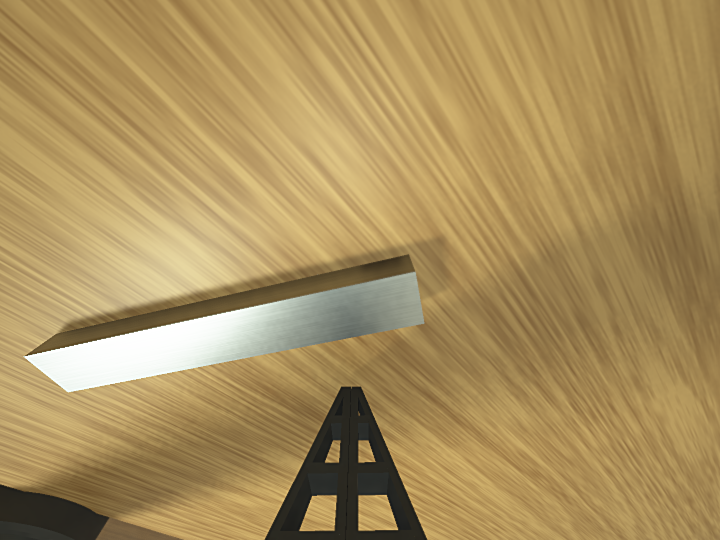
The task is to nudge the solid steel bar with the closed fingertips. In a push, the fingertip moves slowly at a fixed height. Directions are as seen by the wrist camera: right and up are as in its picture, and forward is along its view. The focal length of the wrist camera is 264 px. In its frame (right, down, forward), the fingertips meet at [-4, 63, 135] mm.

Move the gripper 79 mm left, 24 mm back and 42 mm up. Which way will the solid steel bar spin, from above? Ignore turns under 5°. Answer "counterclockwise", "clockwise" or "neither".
clockwise

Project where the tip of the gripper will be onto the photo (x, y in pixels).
[160, 318]

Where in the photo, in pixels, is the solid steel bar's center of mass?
[223, 329]

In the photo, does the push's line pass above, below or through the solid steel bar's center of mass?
Below it

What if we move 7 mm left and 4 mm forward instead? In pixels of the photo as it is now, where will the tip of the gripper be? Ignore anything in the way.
[338, 389]
